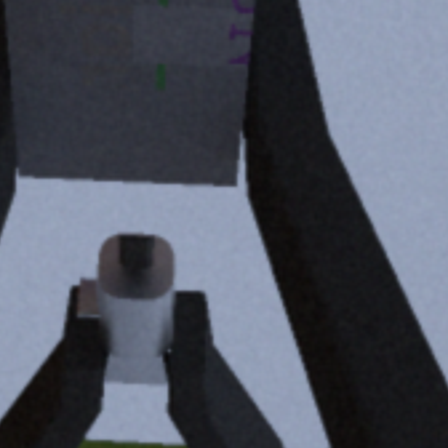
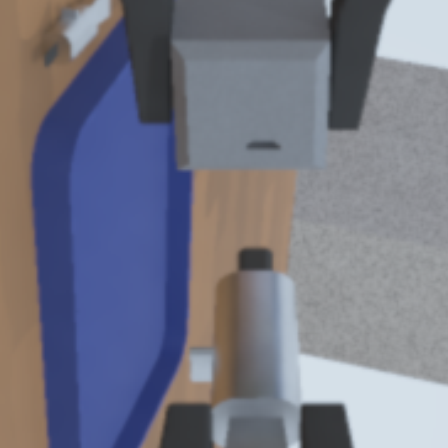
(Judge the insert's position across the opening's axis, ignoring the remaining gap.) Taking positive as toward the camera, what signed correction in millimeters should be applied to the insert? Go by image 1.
-0.8 mm
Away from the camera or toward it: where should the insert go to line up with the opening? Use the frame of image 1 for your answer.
Away from it
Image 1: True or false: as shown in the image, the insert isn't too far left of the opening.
False
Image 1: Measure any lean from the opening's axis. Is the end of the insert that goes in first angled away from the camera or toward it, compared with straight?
toward
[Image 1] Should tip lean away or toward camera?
away
